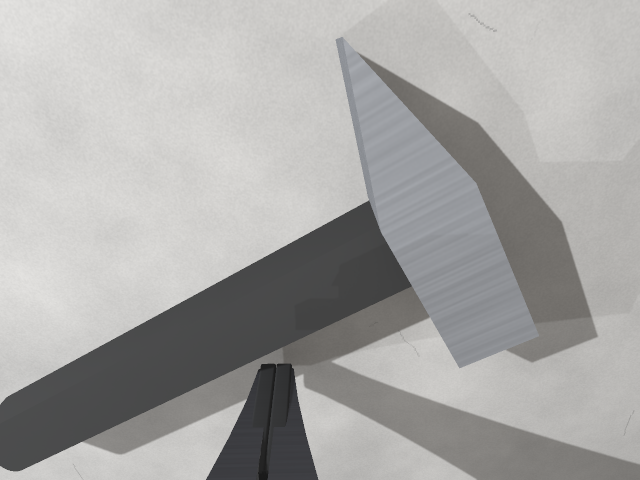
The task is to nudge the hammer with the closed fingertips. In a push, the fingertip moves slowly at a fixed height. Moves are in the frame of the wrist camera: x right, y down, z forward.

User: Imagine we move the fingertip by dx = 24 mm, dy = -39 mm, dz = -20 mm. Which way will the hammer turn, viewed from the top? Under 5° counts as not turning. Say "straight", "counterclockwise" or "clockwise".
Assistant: clockwise

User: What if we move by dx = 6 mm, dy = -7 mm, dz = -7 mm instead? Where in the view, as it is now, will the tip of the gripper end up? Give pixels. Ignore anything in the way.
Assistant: (293, 362)
